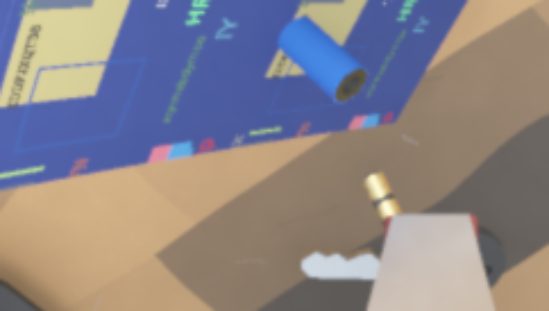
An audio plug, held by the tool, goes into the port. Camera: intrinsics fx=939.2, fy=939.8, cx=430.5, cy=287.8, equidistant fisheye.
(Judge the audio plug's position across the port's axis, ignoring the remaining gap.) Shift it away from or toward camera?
Away
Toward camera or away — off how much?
1.8 mm toward the camera.
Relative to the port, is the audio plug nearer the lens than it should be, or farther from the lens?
Nearer
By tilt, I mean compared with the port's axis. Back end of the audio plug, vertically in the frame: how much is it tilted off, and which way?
19.3°, down
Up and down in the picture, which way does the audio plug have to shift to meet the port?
Up
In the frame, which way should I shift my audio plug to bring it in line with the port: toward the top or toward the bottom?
top
